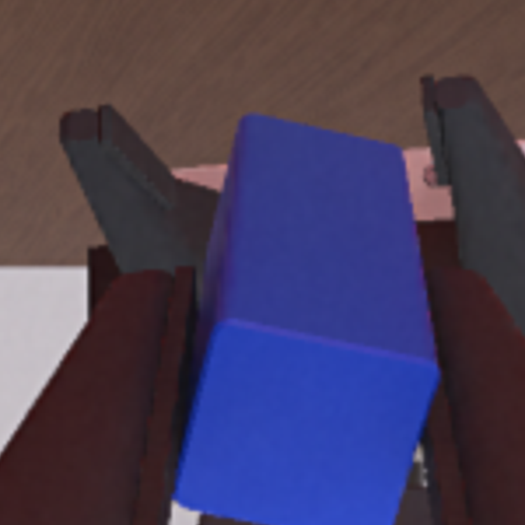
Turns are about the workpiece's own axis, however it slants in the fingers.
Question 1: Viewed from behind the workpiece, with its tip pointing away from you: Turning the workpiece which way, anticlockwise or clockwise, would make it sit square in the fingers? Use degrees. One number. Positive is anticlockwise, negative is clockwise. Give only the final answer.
+14

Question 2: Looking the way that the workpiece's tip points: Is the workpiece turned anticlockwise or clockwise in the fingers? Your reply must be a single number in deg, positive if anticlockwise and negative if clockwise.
-14

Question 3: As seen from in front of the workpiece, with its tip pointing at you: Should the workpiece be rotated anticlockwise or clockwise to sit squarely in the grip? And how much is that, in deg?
14 deg clockwise

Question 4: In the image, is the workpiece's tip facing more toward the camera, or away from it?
Away
